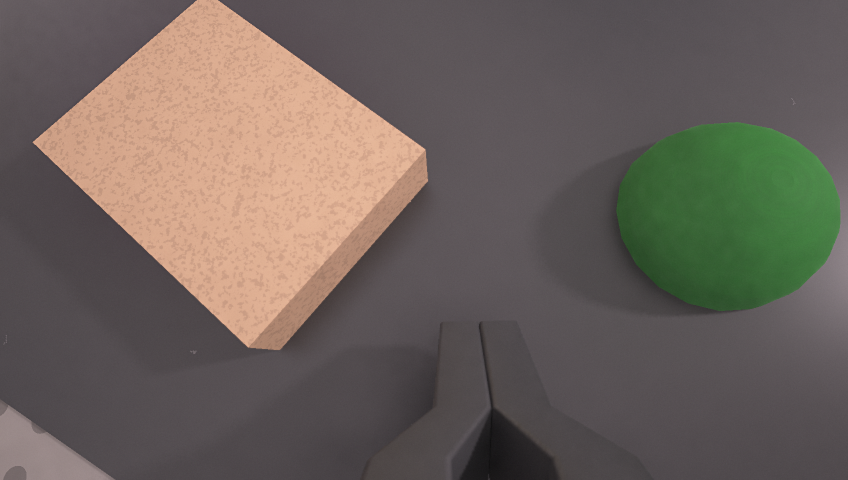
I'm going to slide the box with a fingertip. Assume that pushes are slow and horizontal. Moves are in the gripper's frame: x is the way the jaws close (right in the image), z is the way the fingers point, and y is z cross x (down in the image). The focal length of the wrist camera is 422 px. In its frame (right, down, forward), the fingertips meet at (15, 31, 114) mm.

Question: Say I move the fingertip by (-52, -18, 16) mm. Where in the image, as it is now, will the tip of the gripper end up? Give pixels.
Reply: (293, 273)

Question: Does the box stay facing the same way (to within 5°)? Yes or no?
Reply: No
